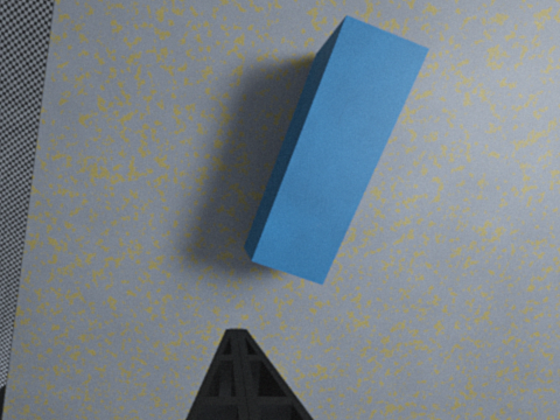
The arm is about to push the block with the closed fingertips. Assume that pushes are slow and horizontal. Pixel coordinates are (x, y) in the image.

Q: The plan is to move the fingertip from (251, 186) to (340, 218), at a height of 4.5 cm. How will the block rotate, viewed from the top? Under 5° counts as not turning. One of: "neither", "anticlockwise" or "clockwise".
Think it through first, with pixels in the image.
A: In the image, it goes mostly right.
The center of mass is at (319, 166). Projected to the push's height, it's at (326, 165).
The push's line passes below the center of mass.
Pushing right, below the center of mass, turns it counterclockwise.
Answer: anticlockwise
